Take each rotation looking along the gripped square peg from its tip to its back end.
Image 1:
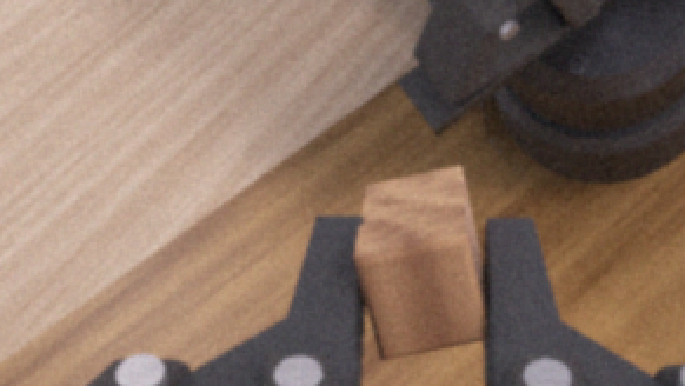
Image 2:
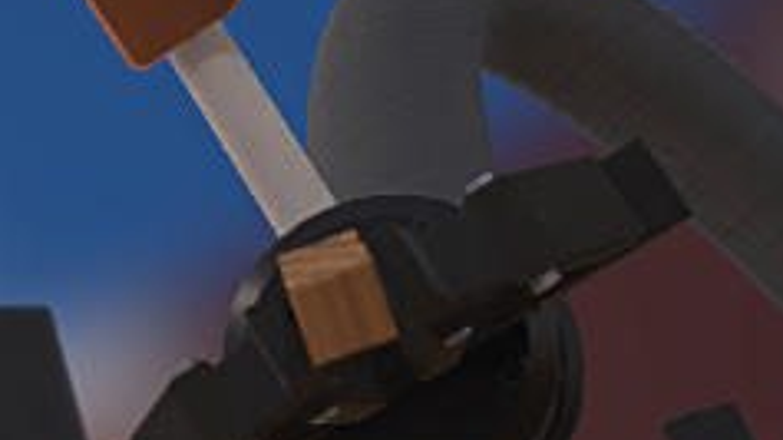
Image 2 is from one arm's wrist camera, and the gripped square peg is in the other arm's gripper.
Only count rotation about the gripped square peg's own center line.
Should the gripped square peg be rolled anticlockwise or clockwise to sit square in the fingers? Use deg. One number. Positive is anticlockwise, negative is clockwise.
13.1
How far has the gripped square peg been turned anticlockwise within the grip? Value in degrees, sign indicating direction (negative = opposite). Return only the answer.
-13.1
